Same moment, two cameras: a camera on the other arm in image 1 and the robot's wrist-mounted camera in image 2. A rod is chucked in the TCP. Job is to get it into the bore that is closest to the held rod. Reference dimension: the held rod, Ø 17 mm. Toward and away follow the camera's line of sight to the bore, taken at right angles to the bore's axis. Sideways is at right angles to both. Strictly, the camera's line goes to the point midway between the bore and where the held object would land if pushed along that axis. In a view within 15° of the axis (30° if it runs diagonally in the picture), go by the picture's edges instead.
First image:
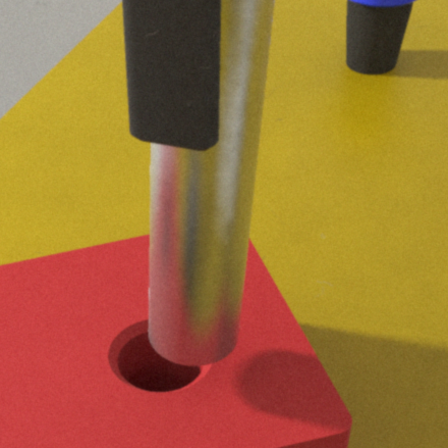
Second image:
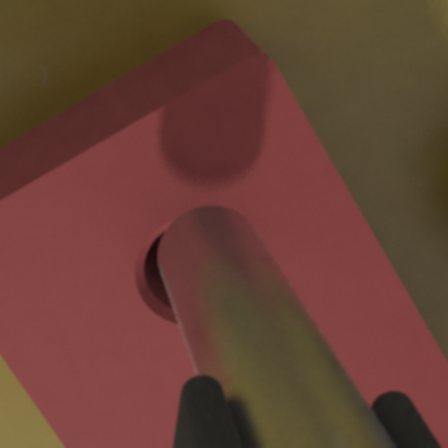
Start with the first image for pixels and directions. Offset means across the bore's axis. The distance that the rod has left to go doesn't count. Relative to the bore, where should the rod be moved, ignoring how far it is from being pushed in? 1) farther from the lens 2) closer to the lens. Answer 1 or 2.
1
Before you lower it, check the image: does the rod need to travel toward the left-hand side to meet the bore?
Yes
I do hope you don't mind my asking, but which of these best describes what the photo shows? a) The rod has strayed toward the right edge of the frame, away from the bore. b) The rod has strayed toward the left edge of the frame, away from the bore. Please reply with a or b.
a
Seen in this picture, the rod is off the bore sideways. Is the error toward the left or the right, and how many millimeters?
Toward the right, 6.3 mm
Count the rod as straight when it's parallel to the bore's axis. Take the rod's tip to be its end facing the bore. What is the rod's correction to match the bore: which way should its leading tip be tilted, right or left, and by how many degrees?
Right, 2 degrees
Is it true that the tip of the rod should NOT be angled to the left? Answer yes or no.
yes
